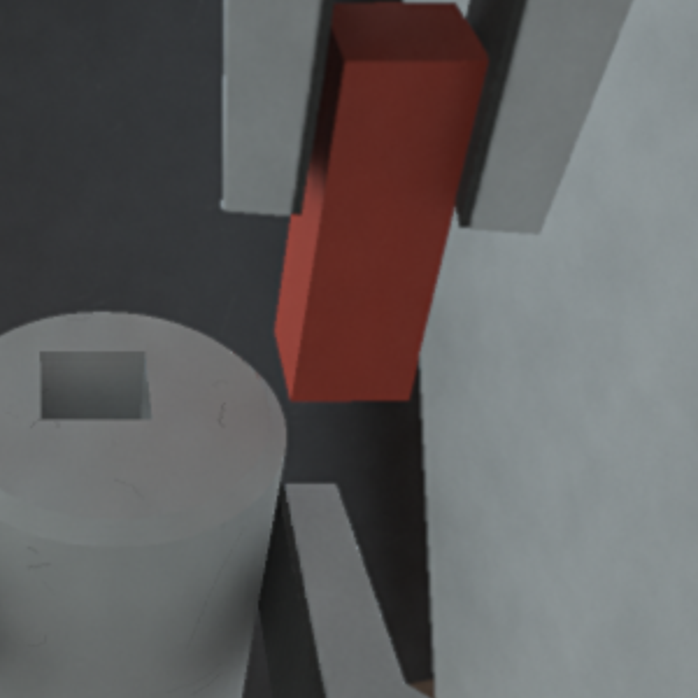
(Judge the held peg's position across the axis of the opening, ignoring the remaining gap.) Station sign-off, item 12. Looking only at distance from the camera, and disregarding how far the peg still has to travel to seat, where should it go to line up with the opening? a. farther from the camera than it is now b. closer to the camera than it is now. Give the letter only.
a

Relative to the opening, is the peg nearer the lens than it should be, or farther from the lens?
Nearer

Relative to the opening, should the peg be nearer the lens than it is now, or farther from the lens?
Farther

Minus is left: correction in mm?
-23 mm

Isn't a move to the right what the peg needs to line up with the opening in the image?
No

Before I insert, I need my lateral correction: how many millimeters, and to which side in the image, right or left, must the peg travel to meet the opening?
23 mm, left

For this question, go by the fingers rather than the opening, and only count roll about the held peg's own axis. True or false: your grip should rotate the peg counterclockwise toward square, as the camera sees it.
False

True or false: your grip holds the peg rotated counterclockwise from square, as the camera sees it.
True
